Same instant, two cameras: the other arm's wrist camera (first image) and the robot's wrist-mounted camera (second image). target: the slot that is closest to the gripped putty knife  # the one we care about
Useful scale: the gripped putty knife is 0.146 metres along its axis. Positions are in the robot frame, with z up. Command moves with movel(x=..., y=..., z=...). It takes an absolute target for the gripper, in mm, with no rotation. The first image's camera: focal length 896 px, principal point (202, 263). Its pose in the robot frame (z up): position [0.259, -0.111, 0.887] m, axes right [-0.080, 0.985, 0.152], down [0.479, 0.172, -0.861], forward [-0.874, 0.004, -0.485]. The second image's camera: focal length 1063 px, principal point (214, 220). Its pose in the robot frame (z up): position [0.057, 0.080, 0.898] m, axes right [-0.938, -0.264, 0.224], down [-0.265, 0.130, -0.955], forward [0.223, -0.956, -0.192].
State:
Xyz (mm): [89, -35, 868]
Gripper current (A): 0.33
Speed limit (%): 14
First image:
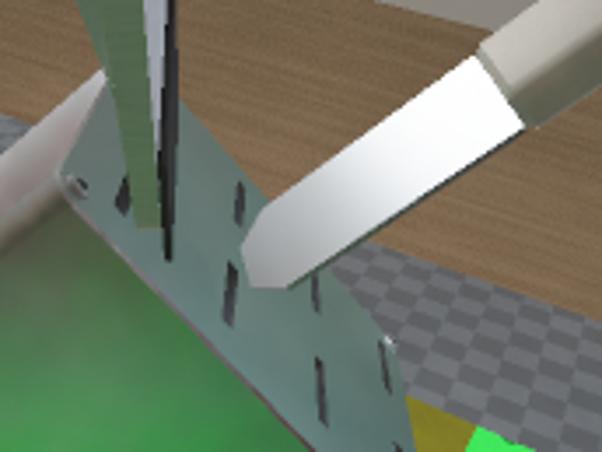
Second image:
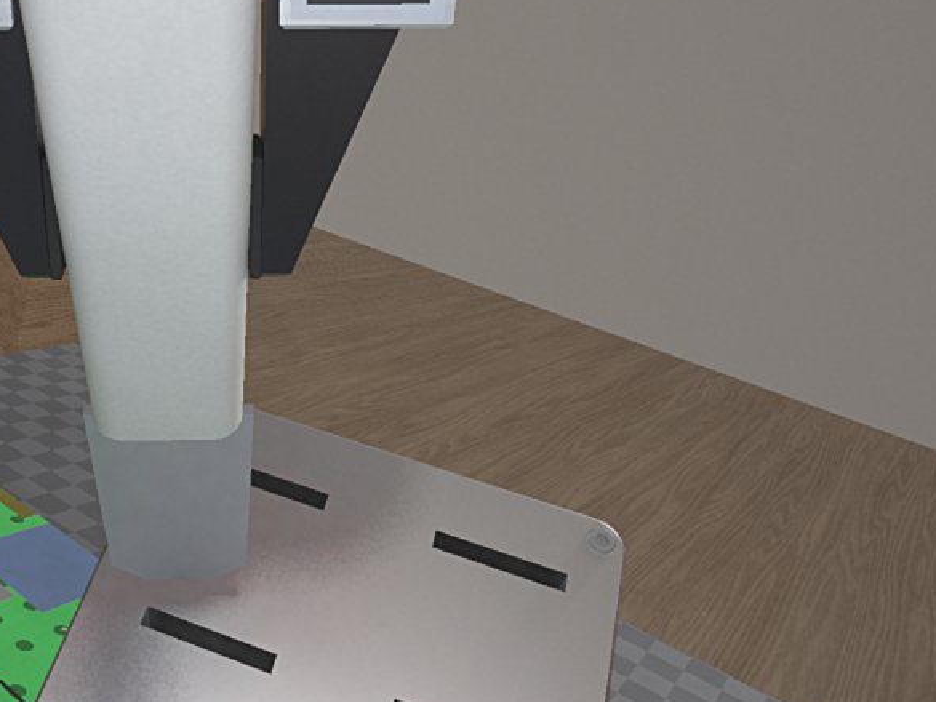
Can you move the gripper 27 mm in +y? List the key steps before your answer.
Now at [89, -35, 868]
Move by [0, 27, 0]
x: 89 + 0 = 89
y: -35 + 27 = -8
z: 868 + 0 = 868
=> movel(x=89, y=-8, z=868)

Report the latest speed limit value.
14%
